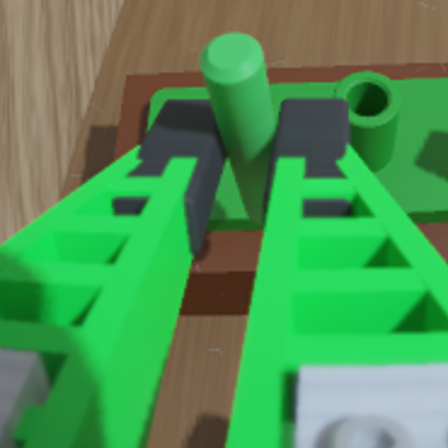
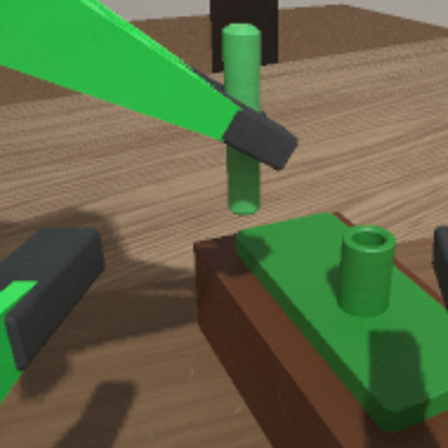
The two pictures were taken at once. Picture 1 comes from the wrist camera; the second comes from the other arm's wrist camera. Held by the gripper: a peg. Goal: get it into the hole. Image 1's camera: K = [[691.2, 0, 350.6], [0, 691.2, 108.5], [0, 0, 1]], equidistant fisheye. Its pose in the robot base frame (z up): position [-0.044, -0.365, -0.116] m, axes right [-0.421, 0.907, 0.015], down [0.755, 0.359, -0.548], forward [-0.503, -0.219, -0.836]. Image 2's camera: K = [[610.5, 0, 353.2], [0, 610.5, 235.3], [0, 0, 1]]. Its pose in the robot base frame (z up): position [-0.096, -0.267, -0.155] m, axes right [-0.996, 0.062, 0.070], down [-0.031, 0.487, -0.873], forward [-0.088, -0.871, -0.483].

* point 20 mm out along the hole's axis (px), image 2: (376,157)
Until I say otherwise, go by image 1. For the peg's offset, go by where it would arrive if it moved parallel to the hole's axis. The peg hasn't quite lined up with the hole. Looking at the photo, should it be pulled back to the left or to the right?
It should be pulled back to the right.
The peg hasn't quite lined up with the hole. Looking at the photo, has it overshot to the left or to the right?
It has overshot to the left.
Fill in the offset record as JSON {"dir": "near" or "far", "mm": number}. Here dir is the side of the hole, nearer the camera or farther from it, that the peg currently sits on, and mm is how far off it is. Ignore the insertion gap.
{"dir": "near", "mm": 23.3}
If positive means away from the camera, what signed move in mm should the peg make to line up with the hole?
+23.3 mm
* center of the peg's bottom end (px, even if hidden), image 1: (267,207)
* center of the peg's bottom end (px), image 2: (244,211)
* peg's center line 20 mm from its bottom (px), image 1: (252,146)
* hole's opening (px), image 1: (367,97)
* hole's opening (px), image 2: (369,236)
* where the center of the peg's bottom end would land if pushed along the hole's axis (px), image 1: (269,214)
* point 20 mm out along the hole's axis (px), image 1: (371,29)
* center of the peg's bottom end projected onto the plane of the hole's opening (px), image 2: (244,222)
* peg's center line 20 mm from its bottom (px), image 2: (243,129)
